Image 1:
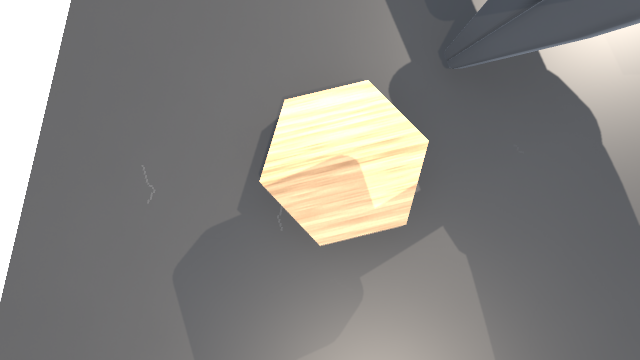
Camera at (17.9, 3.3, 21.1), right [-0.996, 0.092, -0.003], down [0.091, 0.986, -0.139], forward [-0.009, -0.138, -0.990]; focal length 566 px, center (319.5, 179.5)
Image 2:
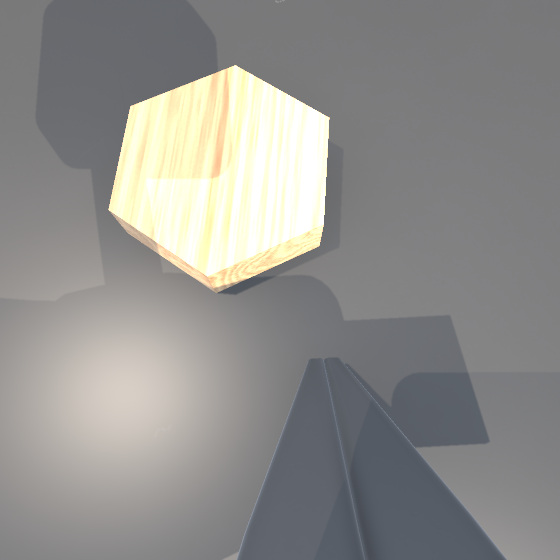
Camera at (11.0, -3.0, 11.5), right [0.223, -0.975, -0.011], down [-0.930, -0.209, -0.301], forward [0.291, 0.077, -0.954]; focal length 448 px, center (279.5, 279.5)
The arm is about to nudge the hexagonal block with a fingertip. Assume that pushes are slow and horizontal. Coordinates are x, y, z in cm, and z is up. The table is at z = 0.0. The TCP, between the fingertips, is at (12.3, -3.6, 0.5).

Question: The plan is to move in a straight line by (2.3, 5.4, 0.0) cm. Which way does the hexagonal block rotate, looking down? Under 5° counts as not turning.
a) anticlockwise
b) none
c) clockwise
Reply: c
